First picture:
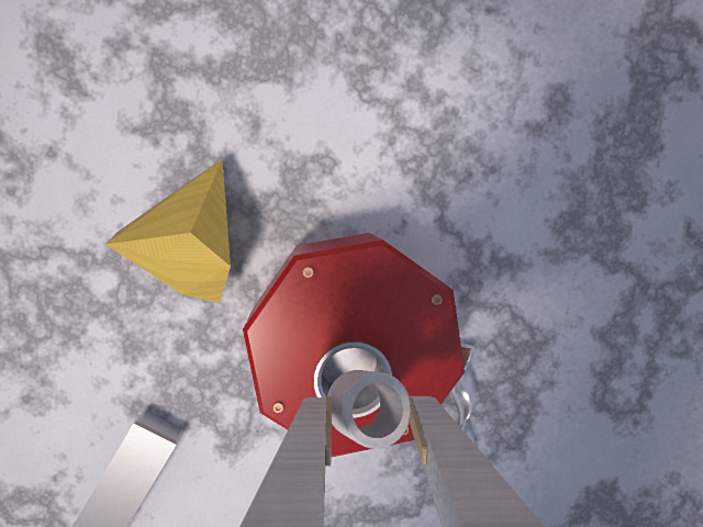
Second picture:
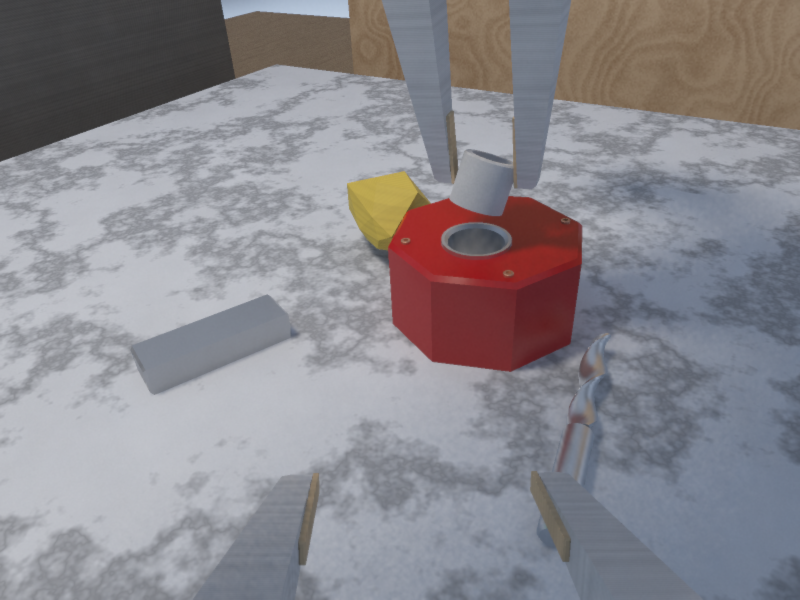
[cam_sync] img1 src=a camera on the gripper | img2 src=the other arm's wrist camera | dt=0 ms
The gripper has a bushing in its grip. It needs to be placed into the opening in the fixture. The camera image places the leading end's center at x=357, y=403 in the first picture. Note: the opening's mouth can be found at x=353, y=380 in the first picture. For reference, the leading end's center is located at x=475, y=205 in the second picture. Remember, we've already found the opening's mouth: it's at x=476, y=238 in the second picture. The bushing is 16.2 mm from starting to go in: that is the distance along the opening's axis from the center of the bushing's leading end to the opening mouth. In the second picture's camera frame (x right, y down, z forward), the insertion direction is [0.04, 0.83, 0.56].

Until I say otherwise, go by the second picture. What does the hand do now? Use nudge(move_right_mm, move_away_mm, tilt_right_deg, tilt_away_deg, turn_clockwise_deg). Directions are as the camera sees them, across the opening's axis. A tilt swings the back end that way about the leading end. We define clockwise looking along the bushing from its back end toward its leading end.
nudge(0.6, 1.8, -16, -13, 0)
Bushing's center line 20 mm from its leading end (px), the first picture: x=377, y=410
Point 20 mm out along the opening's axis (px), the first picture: x=359, y=402
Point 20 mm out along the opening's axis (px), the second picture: x=477, y=195
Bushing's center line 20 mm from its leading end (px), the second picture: x=491, y=158
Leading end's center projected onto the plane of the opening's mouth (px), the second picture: x=474, y=240
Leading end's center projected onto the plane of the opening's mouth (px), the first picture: x=353, y=385

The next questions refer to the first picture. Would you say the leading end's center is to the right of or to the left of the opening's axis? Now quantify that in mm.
0 mm

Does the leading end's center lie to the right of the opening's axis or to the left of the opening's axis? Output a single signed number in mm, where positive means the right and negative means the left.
0
